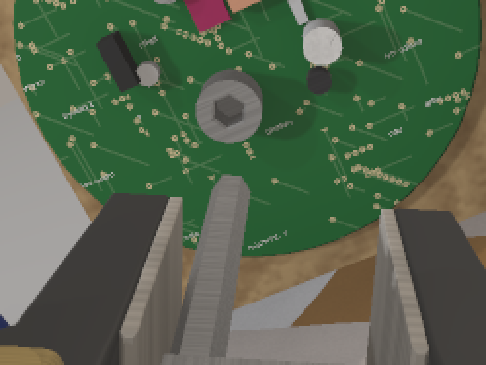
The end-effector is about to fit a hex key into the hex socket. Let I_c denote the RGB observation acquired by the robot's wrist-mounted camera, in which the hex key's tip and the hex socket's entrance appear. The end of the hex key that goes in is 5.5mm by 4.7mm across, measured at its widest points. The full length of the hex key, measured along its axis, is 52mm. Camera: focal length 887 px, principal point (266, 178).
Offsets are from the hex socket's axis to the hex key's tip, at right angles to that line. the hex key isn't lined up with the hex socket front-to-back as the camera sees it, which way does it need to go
back, away from the camera

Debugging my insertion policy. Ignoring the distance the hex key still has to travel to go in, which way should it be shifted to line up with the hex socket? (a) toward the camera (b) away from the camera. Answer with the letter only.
b

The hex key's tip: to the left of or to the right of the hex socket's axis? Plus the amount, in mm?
Right, 2.9 mm

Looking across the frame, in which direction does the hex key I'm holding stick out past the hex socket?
To the right.

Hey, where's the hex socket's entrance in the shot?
(228, 112)

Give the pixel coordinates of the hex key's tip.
(231, 189)

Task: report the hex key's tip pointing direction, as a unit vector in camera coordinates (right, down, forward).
[0.04, -0.35, 0.94]

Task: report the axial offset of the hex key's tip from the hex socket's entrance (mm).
42.5 mm

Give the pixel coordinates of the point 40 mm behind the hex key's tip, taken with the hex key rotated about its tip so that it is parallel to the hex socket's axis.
(206, 339)

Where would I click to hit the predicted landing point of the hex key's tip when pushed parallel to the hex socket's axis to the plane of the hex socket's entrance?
(245, 104)
